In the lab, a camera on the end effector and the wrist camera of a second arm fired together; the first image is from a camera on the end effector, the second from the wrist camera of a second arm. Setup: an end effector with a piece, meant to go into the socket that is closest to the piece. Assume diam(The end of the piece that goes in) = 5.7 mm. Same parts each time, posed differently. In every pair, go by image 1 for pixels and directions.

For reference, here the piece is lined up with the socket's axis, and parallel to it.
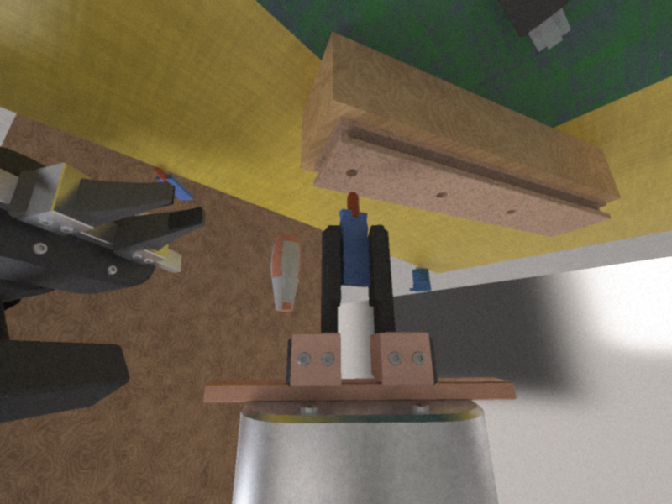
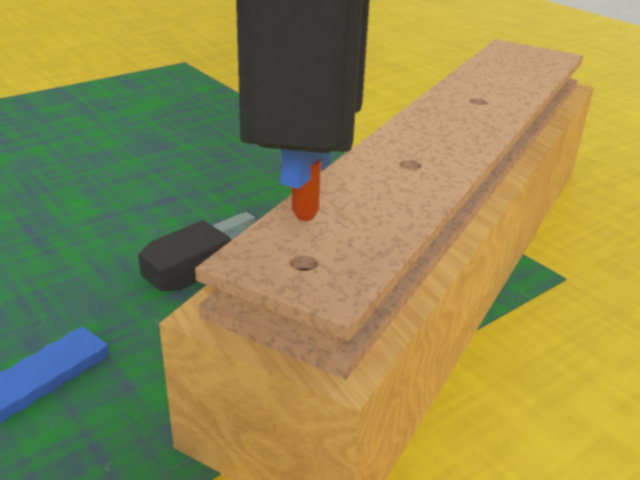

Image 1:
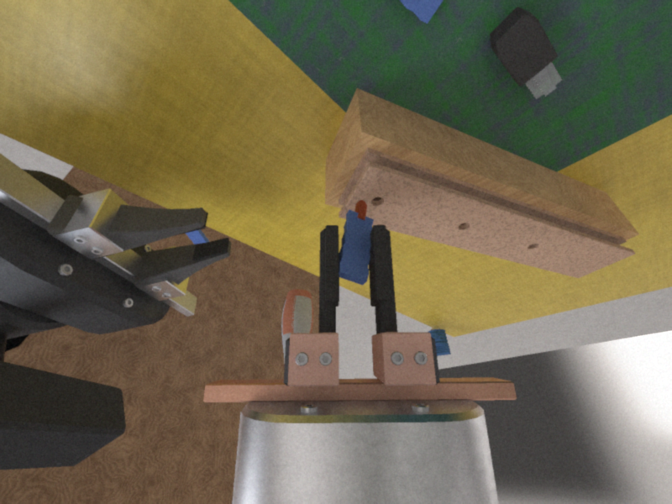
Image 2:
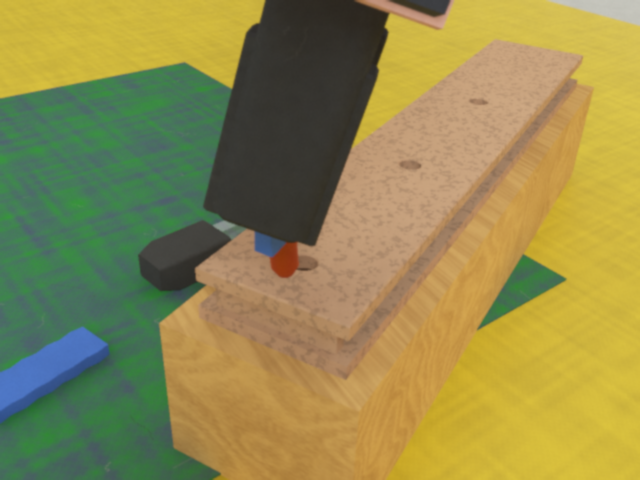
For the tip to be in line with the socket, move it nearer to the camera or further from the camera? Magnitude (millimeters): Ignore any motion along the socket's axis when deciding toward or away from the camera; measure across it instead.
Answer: further, 3.9 mm

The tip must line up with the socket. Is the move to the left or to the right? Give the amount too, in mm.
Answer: right, 7.9 mm

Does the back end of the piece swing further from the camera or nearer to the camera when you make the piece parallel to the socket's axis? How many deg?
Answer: further, 4.1°

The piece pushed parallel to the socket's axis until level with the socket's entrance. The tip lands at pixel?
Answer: (361, 198)

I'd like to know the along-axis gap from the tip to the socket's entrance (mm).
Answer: 2.9 mm

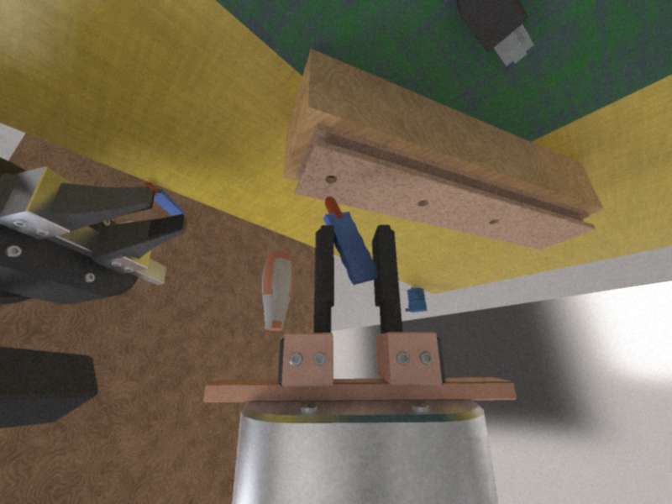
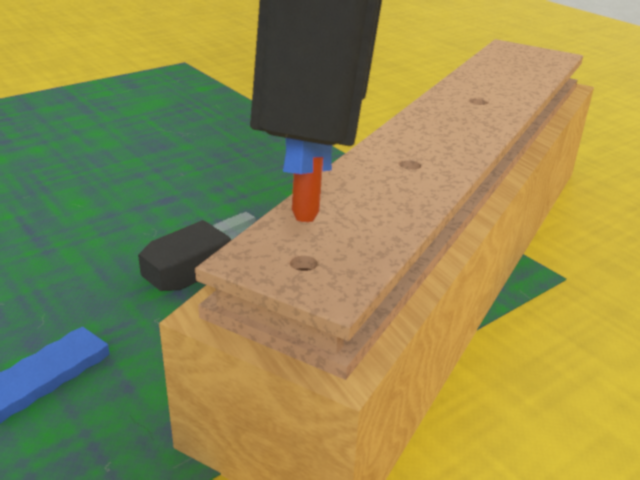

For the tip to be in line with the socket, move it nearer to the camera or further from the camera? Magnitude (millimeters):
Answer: nearer, 0.2 mm

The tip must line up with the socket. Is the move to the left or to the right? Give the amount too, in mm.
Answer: right, 1.4 mm

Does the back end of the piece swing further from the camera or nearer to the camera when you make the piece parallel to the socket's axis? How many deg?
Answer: further, 1.1°

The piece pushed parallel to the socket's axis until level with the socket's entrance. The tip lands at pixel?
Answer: (328, 180)

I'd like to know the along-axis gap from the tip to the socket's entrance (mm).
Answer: 11.2 mm
